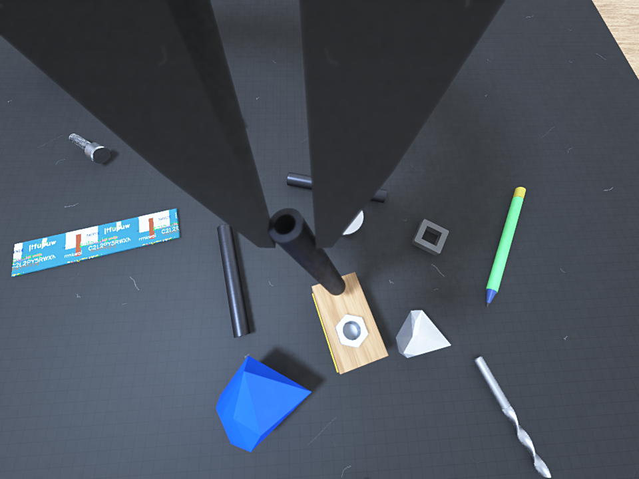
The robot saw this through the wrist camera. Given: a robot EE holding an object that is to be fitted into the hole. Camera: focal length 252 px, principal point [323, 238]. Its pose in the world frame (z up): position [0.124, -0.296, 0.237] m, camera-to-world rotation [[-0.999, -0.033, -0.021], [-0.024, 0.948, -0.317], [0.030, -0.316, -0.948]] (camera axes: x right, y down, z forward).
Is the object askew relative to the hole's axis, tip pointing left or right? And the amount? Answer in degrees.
right, 13 degrees
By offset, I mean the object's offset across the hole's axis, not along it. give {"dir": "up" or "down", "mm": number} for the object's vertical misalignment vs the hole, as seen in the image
{"dir": "up", "mm": 28.7}
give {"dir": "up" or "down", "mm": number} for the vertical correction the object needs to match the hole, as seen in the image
{"dir": "down", "mm": 28.7}
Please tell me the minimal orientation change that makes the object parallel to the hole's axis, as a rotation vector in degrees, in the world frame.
[1, -13, -1]
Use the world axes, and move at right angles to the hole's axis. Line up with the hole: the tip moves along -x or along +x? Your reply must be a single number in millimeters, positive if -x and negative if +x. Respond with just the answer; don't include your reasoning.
12.4
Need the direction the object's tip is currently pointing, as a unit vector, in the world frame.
[-0.26, 0.08, -0.96]
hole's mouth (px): [351, 330]
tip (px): [336, 286]
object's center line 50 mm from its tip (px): [319, 266]
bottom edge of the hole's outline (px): [352, 340]
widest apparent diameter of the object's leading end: 19 px
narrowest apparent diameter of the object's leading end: 18 px
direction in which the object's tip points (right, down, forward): [0.23, 0.39, 0.90]
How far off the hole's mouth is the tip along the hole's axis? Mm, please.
Can't tell exactly from nearly end-on: probably 12 to 33 mm. A look from the side would settle it.
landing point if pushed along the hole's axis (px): [335, 291]
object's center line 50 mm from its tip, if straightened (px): [340, 264]
